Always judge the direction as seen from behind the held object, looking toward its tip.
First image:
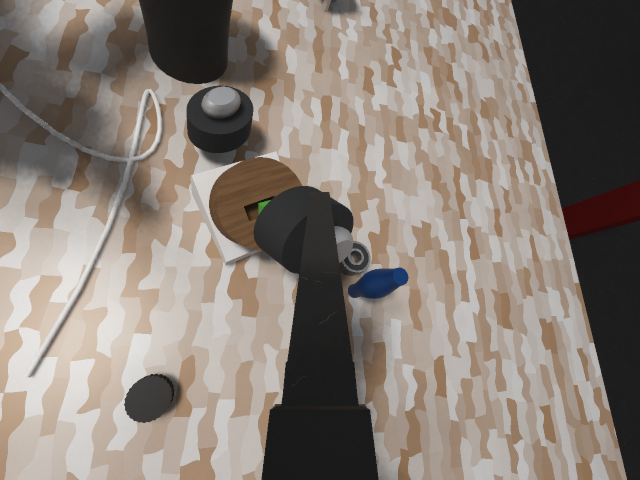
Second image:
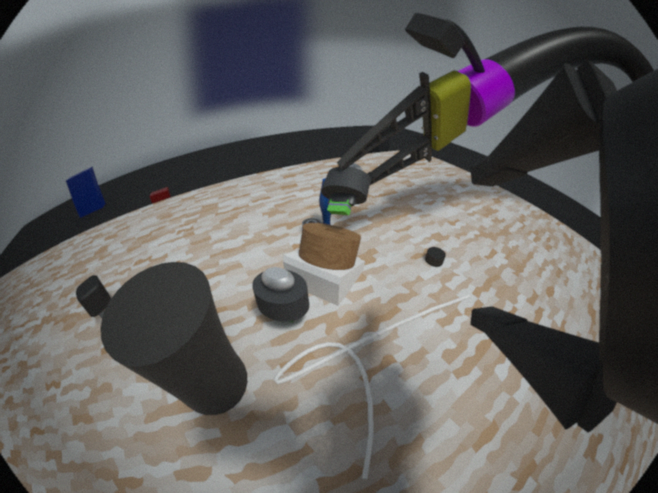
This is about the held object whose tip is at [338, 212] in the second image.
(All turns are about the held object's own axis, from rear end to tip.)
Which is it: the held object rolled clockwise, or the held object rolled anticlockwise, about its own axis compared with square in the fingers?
clockwise
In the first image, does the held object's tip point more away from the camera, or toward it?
away
